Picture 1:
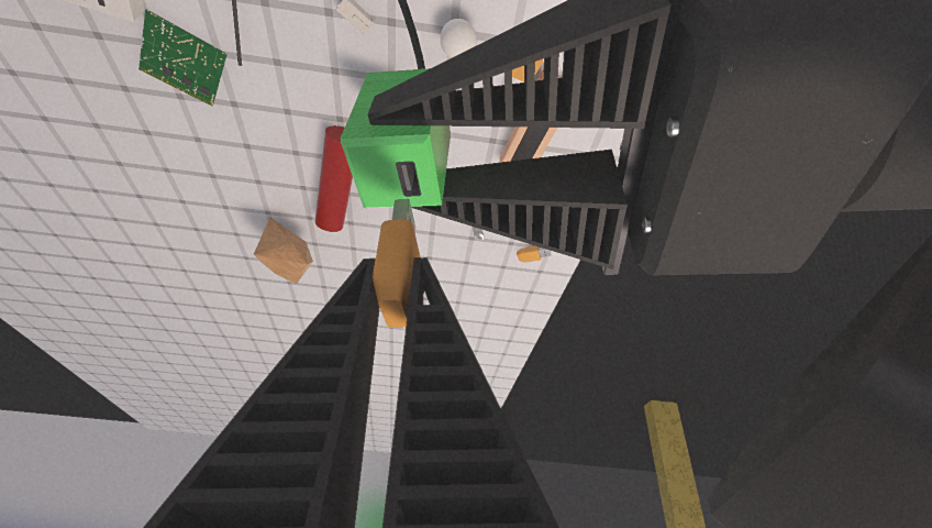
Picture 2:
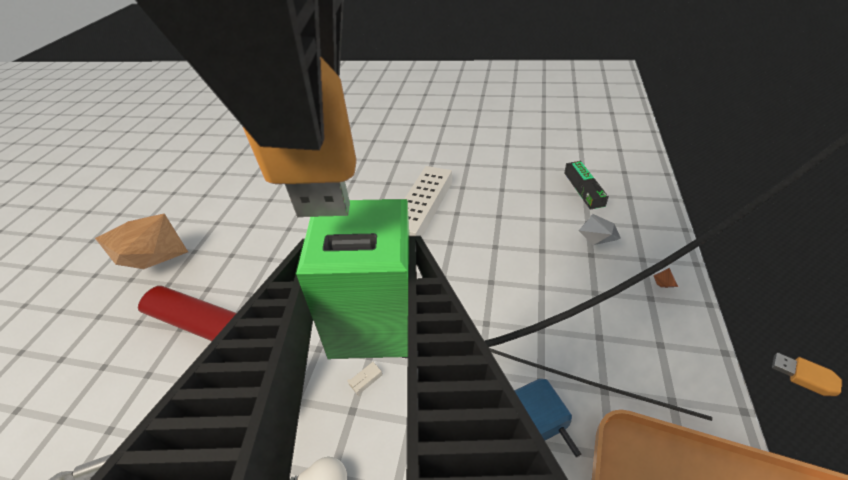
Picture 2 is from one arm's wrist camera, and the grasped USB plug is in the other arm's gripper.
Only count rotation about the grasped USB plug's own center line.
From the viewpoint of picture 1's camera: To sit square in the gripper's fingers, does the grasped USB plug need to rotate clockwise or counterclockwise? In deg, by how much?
5 deg clockwise
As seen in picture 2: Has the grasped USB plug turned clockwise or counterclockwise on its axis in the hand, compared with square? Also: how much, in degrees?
5 deg counterclockwise
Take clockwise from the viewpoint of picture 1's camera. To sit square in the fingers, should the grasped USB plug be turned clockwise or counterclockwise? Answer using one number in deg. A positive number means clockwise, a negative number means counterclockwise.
5
